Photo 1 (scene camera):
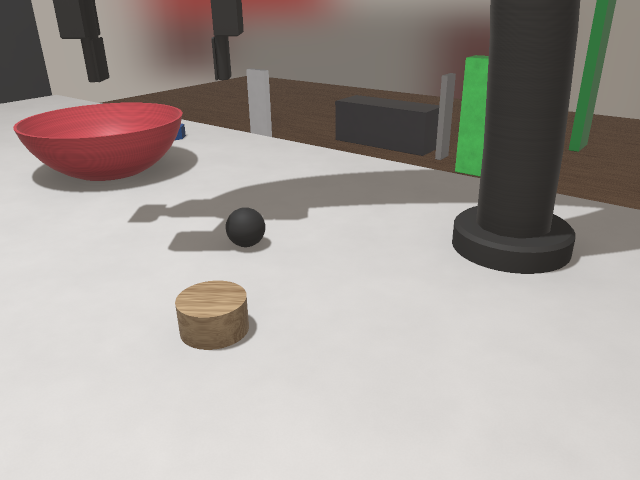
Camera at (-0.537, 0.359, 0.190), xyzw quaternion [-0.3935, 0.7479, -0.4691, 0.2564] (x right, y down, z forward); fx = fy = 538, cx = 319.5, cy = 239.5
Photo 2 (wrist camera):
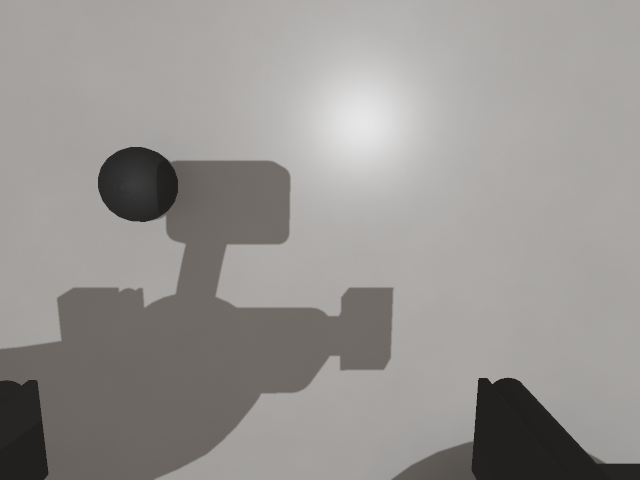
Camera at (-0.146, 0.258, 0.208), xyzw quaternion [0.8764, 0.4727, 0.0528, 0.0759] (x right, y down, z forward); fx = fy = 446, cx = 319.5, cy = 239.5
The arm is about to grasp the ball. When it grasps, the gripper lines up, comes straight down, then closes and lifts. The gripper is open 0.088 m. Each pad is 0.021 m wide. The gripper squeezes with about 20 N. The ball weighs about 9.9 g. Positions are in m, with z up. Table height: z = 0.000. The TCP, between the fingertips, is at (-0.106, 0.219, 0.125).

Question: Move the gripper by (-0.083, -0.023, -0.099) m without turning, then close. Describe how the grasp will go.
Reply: It slips out of the fingers as they lift.

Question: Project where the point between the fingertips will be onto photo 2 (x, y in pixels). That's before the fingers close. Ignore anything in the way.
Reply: (122, 150)

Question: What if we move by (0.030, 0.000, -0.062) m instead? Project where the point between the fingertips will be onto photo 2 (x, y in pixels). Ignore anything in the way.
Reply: (328, 385)

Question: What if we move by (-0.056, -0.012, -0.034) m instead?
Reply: (117, 211)

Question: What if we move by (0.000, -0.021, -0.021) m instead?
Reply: (201, 420)
